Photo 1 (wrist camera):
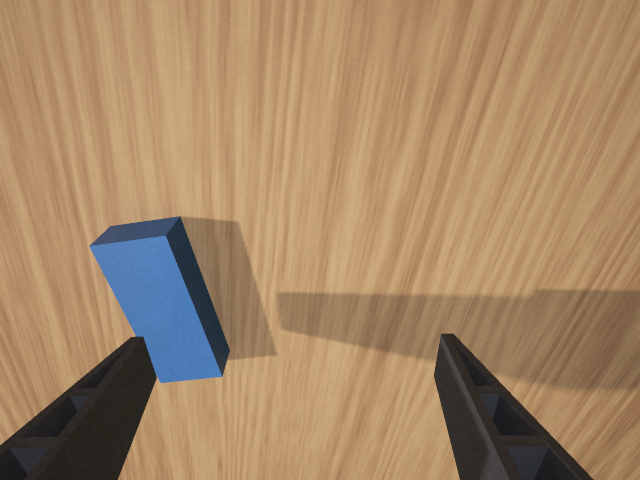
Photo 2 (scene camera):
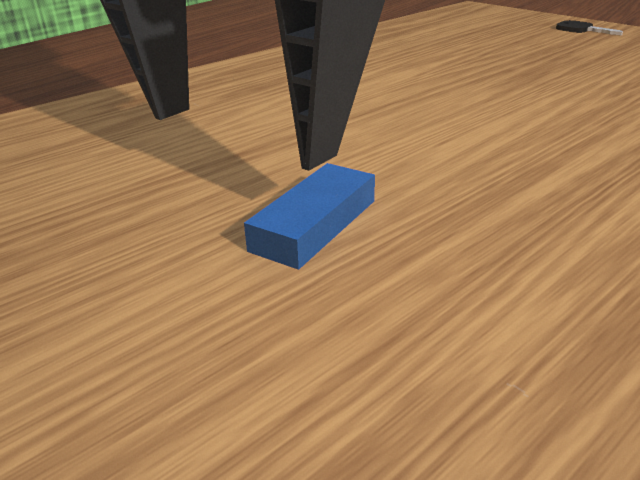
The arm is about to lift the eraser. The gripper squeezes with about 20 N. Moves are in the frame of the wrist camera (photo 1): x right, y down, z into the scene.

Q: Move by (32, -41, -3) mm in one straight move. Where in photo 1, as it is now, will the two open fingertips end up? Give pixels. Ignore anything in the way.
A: (269, 202) and (566, 197)

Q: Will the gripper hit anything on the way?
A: No
